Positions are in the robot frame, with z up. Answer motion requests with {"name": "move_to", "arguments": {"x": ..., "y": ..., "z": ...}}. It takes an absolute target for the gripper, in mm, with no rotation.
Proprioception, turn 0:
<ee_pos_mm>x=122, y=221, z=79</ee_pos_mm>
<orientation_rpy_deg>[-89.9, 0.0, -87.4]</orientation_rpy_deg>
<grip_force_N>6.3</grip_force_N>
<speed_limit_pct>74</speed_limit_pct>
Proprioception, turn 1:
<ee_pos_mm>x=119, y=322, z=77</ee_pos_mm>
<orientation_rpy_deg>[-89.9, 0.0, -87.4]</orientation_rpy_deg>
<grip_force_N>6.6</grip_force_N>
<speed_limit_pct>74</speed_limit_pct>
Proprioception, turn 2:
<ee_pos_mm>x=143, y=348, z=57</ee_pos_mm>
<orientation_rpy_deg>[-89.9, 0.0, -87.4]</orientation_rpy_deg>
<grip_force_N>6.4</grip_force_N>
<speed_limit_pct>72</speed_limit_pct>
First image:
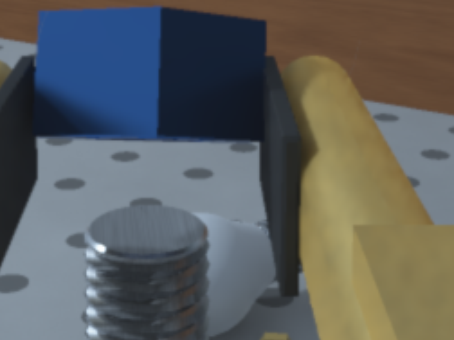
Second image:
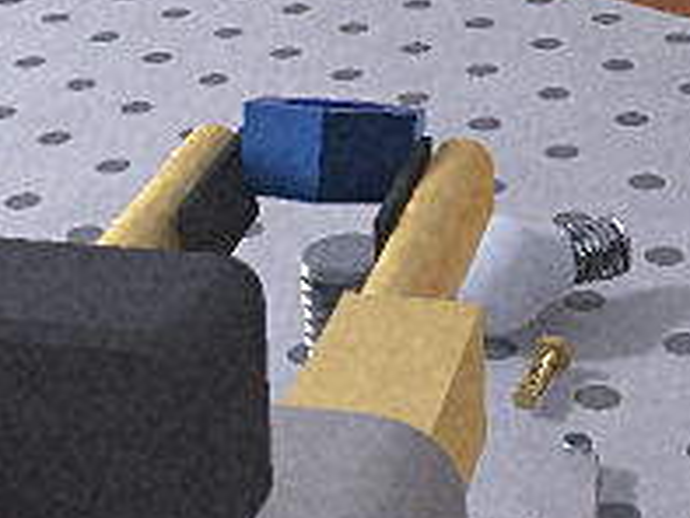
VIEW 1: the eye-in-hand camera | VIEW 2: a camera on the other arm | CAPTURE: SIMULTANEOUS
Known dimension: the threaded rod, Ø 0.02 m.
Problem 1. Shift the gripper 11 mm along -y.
{"name": "move_to", "arguments": {"x": 143, "y": 337, "z": 57}}
